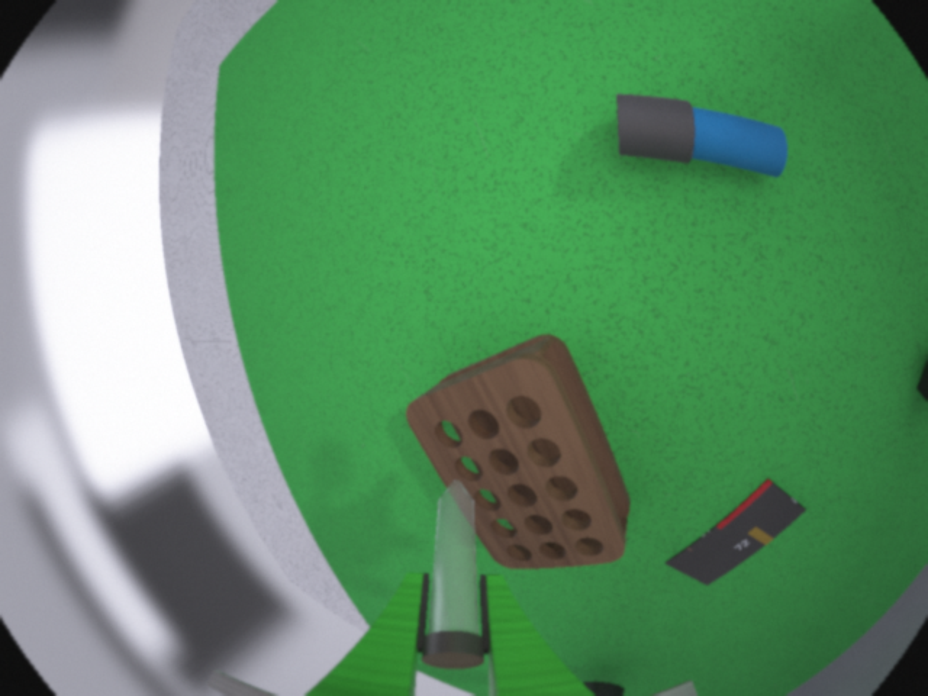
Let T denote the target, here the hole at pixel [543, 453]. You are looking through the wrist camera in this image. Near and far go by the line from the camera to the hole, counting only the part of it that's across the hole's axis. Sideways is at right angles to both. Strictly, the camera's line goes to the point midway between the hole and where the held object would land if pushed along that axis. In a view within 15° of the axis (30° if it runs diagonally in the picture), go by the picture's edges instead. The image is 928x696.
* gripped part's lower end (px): (456, 483)
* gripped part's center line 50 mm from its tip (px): (454, 590)
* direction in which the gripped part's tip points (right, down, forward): [0.00, -0.31, 0.95]
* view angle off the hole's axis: 37.6°
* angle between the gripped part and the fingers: 0.0°
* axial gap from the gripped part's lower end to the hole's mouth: 37.3 mm
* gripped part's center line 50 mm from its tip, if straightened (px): (380, 573)
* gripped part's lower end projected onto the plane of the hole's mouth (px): (492, 436)
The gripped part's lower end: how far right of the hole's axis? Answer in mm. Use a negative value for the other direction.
-25.1
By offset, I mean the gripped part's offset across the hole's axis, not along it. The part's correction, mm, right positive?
25.1 mm
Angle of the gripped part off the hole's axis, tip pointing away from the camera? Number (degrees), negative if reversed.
11.1
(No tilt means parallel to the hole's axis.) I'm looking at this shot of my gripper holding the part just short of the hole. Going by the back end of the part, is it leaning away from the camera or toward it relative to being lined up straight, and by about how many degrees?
Toward the camera, 11.1°
